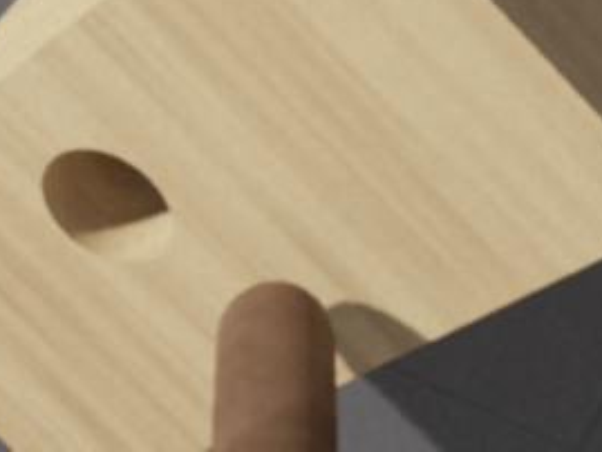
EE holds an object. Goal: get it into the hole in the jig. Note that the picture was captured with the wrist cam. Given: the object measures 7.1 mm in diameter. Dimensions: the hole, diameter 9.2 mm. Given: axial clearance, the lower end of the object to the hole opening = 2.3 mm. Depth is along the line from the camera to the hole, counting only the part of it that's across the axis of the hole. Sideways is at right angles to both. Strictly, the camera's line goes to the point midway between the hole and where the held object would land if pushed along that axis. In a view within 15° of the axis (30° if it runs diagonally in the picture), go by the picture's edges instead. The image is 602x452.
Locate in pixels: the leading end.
(276, 295)
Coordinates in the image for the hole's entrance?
(106, 207)
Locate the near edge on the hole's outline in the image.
(130, 163)
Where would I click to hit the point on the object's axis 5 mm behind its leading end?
(275, 362)
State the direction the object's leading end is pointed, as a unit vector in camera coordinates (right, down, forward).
[0.02, -0.61, 0.79]
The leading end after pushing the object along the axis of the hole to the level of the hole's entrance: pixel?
(289, 270)
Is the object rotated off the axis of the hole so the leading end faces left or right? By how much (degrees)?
left, 21°
